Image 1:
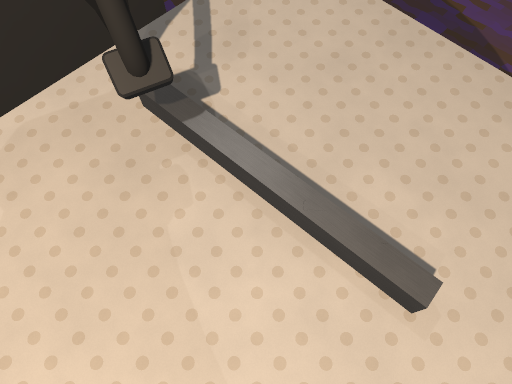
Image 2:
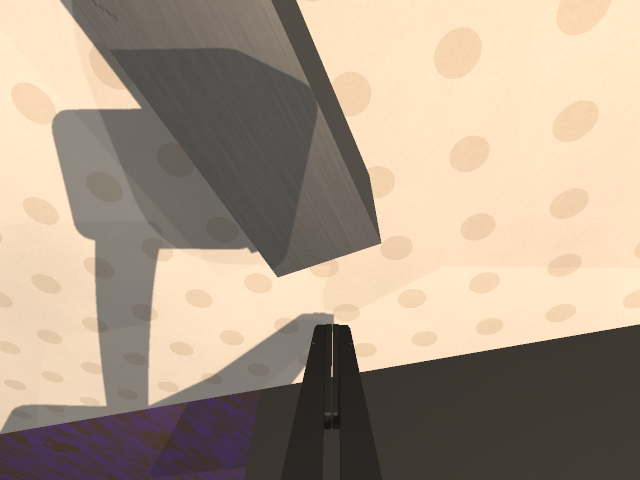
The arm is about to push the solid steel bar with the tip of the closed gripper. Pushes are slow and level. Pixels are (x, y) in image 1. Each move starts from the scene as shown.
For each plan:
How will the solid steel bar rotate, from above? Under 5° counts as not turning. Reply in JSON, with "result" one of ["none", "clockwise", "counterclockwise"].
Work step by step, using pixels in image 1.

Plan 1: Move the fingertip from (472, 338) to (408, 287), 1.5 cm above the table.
Center of mass: (268, 179)
The line of the push goes through the center of mass.
That leaves almost no lever to turn it.
Answer: {"result": "none"}

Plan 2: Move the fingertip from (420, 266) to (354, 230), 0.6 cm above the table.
Center of mass: (268, 179)
The line of the push goes through the center of mass.
That leaves almost no lever to turn it.
Answer: {"result": "none"}

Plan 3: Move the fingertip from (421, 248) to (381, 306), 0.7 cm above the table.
Center of mass: (268, 179)
Looking along the push, its line passes 11.0 cm left of the center of mass.
Pushing on the left turns it clockwise.
Answer: {"result": "clockwise"}

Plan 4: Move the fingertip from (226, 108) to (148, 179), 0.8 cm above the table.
Center of mass: (268, 179)
Looking along the push, its line passes 6.8 cm right of the center of mass.
Pushing on the right turns it counterclockwise.
Answer: {"result": "counterclockwise"}

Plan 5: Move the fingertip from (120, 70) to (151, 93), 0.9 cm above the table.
Center of mass: (268, 179)
The line of the push goes through the center of mass.
That leaves almost no lever to turn it.
Answer: {"result": "none"}
